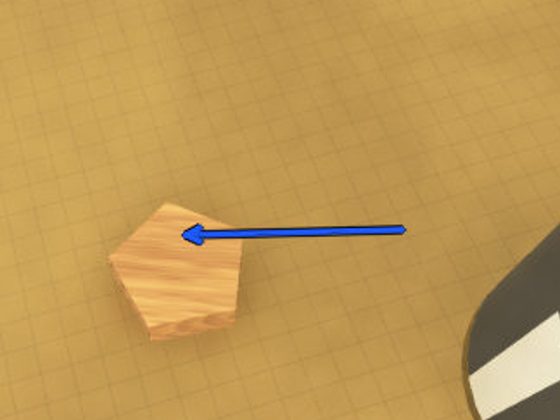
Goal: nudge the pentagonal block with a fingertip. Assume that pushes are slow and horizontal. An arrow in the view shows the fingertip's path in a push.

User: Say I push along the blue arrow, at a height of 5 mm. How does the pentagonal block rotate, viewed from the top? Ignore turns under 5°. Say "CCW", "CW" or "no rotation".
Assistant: CCW
